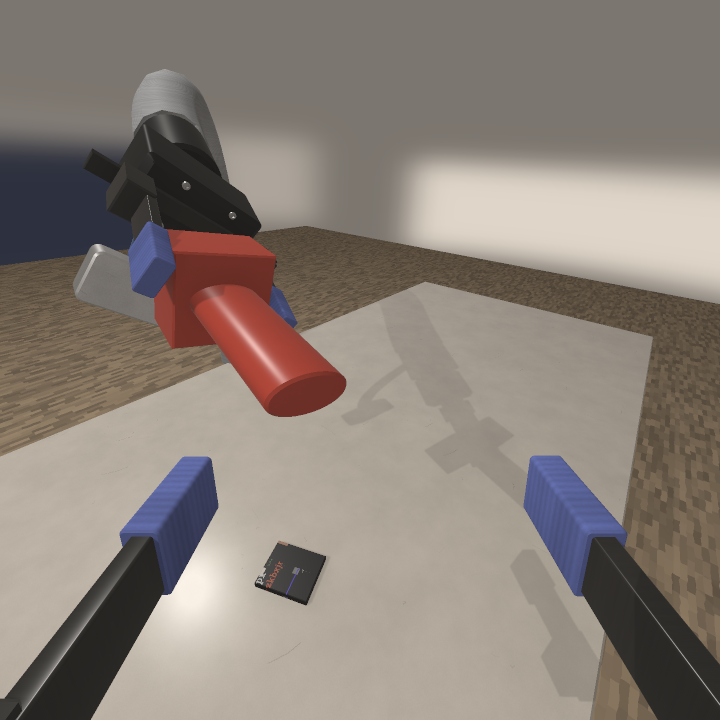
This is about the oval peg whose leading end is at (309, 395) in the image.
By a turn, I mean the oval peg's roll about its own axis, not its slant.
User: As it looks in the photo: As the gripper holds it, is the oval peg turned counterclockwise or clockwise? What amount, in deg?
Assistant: Counterclockwise, 26°
